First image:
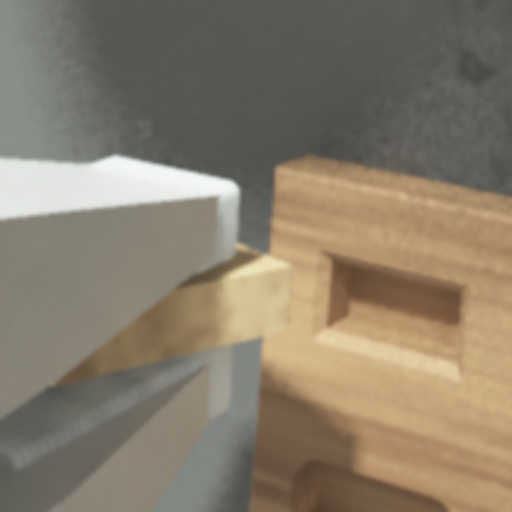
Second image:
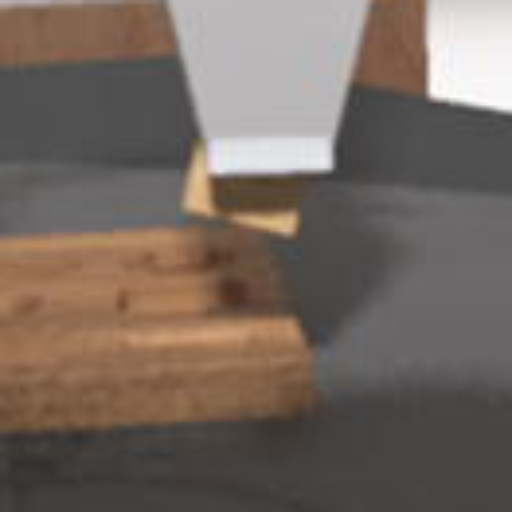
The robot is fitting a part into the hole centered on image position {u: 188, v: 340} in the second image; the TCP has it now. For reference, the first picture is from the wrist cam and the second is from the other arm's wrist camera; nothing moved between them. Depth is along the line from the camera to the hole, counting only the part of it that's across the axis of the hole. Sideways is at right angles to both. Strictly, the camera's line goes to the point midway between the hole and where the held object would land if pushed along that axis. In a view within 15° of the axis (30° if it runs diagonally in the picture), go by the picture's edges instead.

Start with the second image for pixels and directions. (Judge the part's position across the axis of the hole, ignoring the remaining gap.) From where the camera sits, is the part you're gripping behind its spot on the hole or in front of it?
In front
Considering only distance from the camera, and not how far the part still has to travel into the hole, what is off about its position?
It is too close to the camera
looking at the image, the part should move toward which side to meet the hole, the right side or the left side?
the left side
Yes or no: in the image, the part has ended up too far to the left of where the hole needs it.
No
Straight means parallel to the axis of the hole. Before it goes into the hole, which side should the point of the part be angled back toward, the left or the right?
It should be angled back toward the right.
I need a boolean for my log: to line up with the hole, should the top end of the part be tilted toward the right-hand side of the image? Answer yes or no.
no
